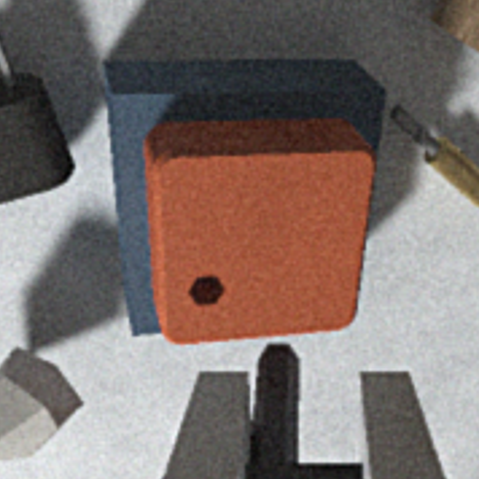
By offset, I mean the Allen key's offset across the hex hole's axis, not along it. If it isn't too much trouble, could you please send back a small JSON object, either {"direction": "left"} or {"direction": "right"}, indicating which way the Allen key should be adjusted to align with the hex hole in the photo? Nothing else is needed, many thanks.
{"direction": "left"}
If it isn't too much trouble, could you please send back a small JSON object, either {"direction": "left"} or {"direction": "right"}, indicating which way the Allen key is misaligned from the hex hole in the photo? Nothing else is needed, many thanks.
{"direction": "right"}
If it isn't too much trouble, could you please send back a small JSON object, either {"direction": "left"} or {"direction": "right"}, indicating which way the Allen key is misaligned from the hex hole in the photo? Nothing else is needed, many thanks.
{"direction": "right"}
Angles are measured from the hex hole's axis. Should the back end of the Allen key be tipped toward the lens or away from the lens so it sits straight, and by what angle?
Away from the lens, 10°
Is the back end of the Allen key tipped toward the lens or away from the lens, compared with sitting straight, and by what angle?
Toward the lens, 10°
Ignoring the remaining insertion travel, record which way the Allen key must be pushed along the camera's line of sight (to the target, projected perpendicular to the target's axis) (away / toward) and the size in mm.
Away, 3.7 mm
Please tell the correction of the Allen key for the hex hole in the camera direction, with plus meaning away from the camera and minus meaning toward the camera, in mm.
+3.7 mm
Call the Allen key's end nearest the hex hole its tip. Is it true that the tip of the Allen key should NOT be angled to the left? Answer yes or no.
no
